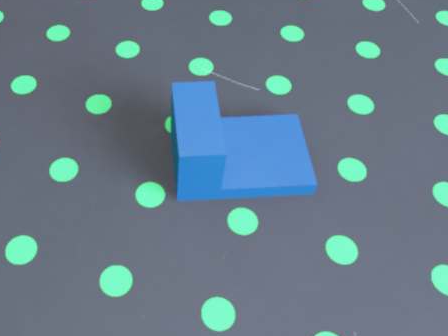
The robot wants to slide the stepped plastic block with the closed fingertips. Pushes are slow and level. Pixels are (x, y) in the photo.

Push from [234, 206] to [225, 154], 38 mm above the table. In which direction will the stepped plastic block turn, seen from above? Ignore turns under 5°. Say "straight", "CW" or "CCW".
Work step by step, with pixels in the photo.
In the photo, it goes mostly up.
The center of mass is at [218, 145]. Projected to the push's height, it's at [221, 123].
The push's line passes through the center of mass.
Pushing up, through the center of mass, slides it with almost no turn.
Answer: straight
